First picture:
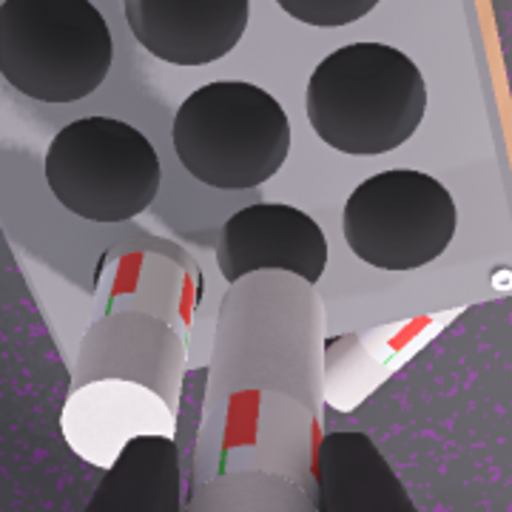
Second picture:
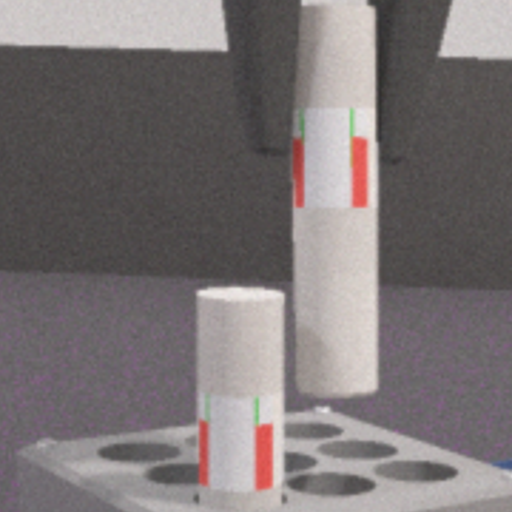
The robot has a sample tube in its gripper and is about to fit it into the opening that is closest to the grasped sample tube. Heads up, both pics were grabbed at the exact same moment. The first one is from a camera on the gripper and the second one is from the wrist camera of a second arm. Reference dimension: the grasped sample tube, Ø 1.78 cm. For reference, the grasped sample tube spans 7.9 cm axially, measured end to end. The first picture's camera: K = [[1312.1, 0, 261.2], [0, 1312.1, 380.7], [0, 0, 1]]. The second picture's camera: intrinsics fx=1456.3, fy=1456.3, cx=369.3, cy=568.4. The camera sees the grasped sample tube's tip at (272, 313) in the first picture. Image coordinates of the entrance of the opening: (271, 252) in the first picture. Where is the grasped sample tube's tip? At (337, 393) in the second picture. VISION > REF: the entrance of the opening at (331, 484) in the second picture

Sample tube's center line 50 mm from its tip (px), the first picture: (256, 484)
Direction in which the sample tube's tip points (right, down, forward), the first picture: [0.05, -0.51, 0.86]
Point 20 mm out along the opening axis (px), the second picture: (333, 396)
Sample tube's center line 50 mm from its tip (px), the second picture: (334, 157)
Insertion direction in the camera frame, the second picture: [-0.03, 0.95, 0.32]
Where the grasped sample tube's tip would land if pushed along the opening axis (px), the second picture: (335, 483)
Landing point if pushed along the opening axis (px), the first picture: (276, 252)
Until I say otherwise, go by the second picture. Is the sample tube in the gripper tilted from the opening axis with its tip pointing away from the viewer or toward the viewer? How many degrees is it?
Toward, 4°
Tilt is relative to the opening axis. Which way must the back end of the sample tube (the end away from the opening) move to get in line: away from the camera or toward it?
Toward it
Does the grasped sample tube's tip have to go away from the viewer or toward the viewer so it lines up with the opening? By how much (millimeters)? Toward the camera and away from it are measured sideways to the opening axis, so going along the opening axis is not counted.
Toward, 0.3 mm
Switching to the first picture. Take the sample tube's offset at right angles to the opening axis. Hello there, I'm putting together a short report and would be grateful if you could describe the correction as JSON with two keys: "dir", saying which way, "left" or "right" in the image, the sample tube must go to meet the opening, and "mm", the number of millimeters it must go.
{"dir": "left", "mm": 0.9}
